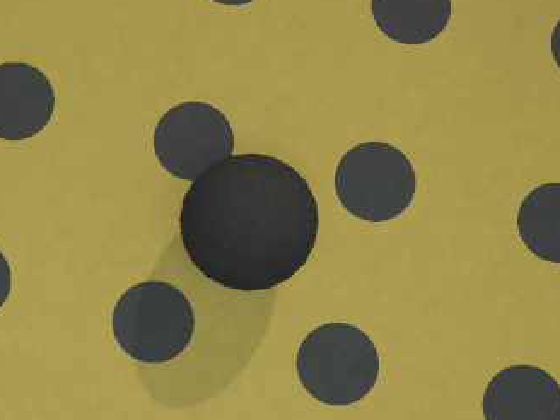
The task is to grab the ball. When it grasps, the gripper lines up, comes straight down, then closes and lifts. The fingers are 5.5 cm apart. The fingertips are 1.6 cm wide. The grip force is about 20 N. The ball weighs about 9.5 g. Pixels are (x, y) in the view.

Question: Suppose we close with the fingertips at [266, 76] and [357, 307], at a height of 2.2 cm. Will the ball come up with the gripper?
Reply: No
